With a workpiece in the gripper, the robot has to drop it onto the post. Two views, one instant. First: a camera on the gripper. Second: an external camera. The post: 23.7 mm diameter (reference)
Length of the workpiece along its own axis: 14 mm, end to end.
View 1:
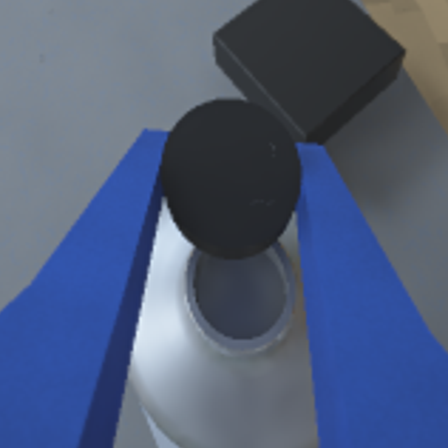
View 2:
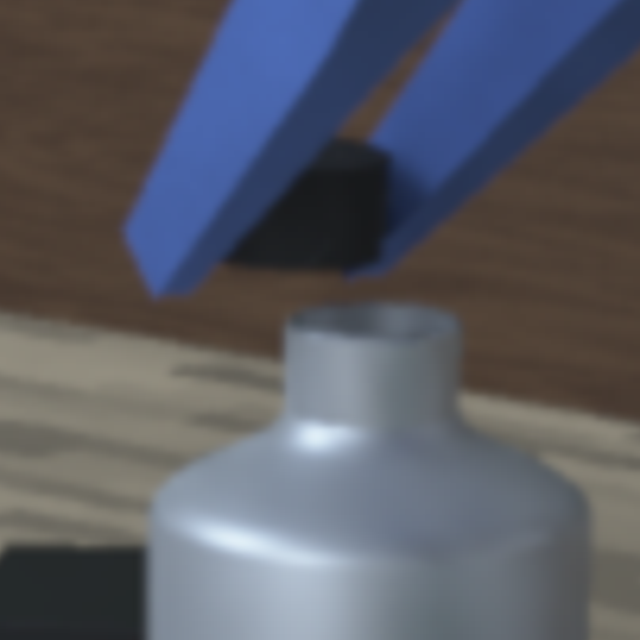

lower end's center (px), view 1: (229, 185)
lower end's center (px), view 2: (281, 251)
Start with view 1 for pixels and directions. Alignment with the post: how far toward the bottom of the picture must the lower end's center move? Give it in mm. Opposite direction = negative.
17.2
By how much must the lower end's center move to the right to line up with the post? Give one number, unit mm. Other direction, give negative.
0.9
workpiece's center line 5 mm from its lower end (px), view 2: (283, 215)
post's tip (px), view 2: (374, 320)
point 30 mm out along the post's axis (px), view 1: (235, 252)
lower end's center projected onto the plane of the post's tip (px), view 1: (230, 194)
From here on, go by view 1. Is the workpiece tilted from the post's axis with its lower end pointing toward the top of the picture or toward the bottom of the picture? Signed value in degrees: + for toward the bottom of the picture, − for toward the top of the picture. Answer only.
-3
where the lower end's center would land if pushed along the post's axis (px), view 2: (280, 301)
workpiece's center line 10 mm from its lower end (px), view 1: (230, 173)
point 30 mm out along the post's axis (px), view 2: (377, 97)
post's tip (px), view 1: (239, 283)
